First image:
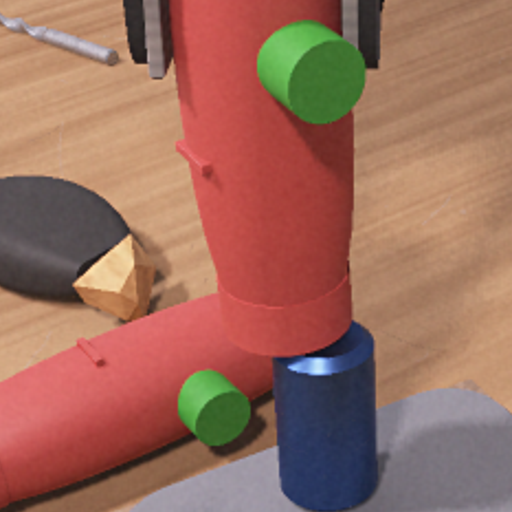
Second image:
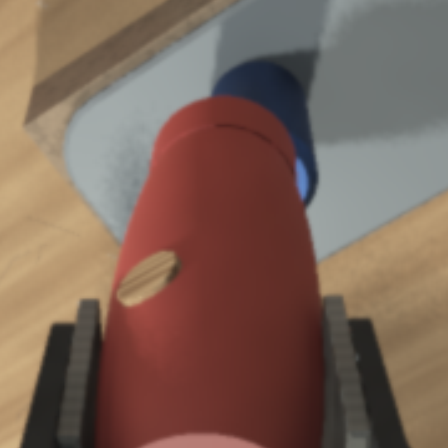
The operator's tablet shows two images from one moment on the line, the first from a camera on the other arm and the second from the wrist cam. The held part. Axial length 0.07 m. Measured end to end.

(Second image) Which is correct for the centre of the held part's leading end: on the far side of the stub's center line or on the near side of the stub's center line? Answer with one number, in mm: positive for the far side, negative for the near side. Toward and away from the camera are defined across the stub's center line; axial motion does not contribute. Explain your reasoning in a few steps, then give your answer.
The second image: leading end at [223, 163], stub at [263, 184]
The first image: leading end at [288, 319], stub at [322, 335]
Let g be the gap along the axis, d the offset away from the second image's camera, and s the offset to the right in the second image
s ≈ -5.4 mm
In the second image it looks -3.3 mm out along the axis: 0.43 g + 0.9 d + 0.03 s = -3.3
In the first image it looks 2.7 mm out along the axis: 0.84 g - 0.55 d - 0.03 s = 2.7
Solving: g = 0.6 mm, d = -3.8 mm
Final answer: -3.8

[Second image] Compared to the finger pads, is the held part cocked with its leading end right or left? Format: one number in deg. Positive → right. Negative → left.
2

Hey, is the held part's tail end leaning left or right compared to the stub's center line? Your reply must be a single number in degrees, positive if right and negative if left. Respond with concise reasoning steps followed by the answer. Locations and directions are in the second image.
Leading end at [223, 163]
50 mm back along its center line: [212, 381]
If it were straight, that would be at [225, 366]
The difference has a component of 14.0 px left
At about 9.6 px/mm, that's 14.0 / 9.6 = 1.5 mm
Its tail end leans asin(1.5 / 50) = 2° that way, so its leading end points right
Final answer: -2

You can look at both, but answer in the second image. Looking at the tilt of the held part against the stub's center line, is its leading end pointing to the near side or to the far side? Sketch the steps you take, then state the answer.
If it were straight, the held part would be seen about 24° from end-on
It's seen about 27° from end-on
Its tail end leans 27 - 24 = 3° to the far side, so its leading end points to the near side
Final answer: Near side
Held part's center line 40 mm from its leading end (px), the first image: [264, 83]
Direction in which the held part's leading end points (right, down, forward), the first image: [0.01, 0.83, 0.56]
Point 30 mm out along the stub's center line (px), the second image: [270, 293]
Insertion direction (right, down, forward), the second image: [-0.02, -0.58, 0.81]
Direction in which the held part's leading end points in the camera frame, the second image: [0.01, -0.62, 0.79]
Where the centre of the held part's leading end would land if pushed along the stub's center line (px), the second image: [223, 161]
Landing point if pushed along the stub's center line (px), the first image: [288, 322]

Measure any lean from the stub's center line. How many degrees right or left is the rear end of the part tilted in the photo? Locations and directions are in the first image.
2° left.

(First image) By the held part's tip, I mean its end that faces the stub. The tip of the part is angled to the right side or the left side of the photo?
It is angled to the right side.
